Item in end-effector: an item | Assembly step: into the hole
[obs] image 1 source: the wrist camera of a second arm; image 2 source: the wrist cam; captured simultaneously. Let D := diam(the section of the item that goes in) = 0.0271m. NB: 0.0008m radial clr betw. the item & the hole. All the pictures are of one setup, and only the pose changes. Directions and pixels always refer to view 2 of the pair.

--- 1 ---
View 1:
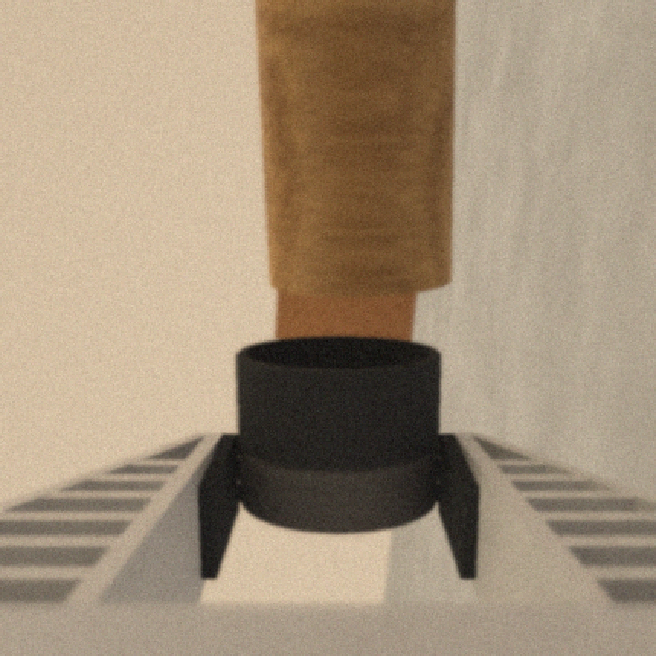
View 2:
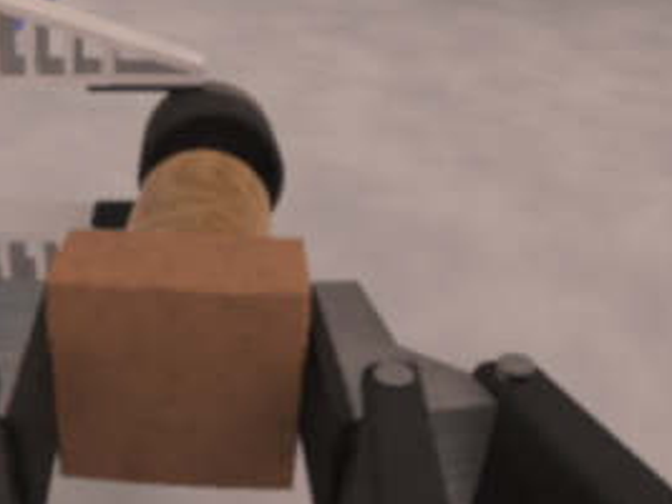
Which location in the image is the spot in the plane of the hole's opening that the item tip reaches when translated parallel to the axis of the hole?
(201, 193)

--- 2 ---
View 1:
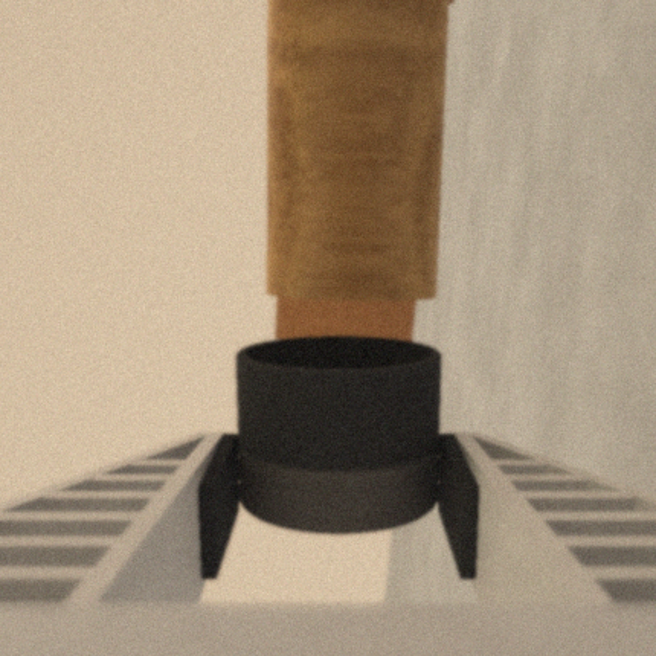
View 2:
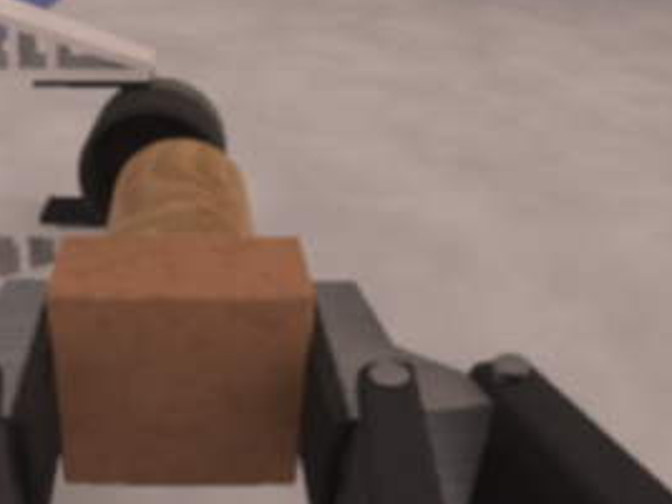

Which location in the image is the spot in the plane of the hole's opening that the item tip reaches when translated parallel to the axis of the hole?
(182, 187)

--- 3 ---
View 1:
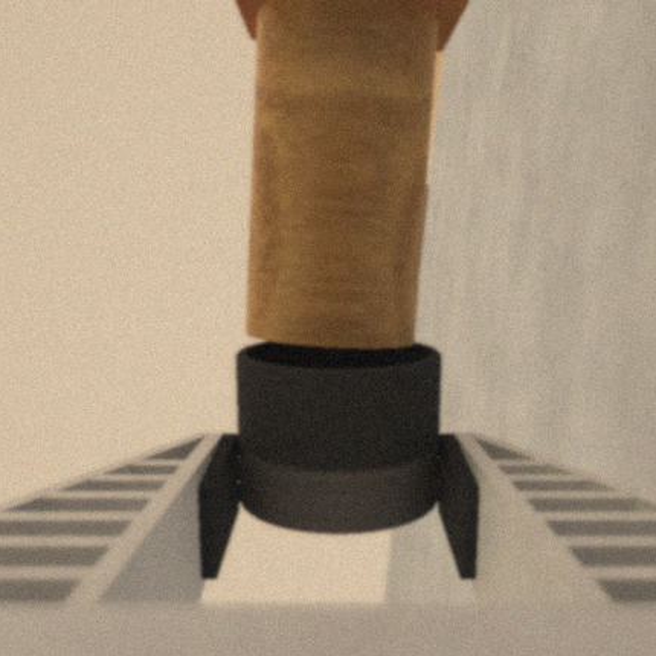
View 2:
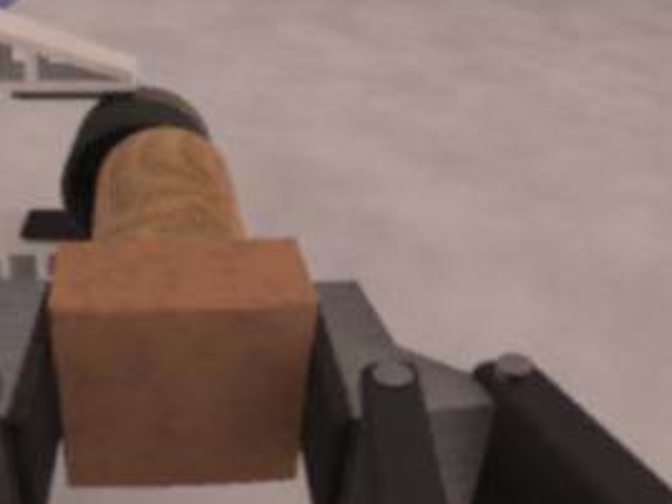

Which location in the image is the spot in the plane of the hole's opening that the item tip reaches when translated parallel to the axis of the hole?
(165, 187)
